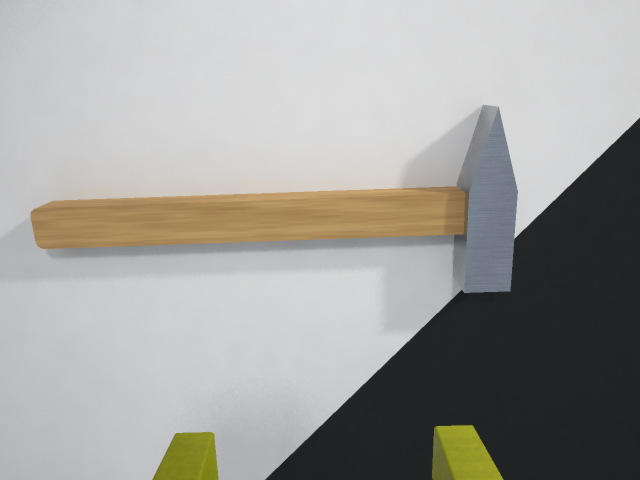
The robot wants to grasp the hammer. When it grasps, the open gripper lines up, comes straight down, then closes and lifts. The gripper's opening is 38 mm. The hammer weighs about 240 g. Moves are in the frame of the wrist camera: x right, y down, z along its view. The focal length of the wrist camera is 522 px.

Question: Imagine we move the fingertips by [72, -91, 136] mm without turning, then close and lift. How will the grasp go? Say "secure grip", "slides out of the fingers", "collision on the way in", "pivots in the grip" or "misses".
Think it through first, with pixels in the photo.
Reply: Open fingertips: [442, 118] and [530, 116]
Their height above the table: 3 mm
Way in: clear.
The fingers overlap it by 17 mm from their tips.
Width at the pads: 5 mm
Once gripped, the pads press on it about 15° from head-on.
Weight: about 240 g
Center of mass: [452, 216], 45 mm horizontally from the middle of where it's gripped
The pads can hold that.
Answer: secure grip
